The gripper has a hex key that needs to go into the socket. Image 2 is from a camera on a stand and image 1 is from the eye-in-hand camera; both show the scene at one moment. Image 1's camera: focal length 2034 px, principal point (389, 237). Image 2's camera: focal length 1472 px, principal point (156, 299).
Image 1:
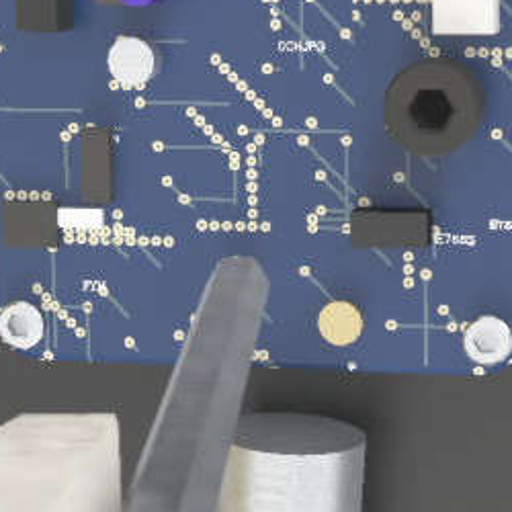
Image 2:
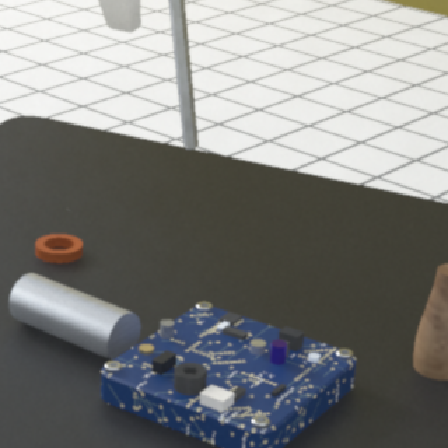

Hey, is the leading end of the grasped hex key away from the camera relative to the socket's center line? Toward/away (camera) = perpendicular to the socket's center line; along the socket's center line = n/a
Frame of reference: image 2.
Yes
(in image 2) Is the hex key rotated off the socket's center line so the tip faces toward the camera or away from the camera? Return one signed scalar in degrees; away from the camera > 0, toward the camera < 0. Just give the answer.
8
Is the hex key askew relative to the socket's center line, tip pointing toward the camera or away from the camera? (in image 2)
Away
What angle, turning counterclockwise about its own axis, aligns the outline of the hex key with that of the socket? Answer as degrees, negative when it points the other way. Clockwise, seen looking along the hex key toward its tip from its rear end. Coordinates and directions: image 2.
0
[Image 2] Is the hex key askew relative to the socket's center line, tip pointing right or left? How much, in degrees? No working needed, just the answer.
Right, 8°
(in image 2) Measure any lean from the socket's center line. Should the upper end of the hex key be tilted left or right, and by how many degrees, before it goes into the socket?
Right, 8 degrees
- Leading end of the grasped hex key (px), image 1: (238, 283)
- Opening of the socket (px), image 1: (429, 109)
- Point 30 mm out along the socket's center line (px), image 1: (388, 136)
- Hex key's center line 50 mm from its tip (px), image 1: (184, 458)
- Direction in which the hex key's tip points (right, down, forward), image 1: [0.00, -0.20, 0.98]
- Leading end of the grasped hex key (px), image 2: (191, 146)
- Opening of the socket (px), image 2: (190, 369)
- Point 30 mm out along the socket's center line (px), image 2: (194, 300)
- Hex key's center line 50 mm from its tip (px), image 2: (178, 18)
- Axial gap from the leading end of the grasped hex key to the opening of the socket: 89.5 mm
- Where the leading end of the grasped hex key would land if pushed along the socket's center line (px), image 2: (181, 362)
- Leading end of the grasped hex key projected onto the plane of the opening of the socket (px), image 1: (409, 158)
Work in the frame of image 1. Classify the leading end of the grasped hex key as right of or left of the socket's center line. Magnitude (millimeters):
Left, 2.7 mm
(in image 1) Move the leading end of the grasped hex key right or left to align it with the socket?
Right
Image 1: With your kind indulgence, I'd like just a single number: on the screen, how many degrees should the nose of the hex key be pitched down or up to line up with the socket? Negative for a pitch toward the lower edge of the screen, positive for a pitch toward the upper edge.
-2°
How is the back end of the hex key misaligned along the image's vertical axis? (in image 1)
Tilted down
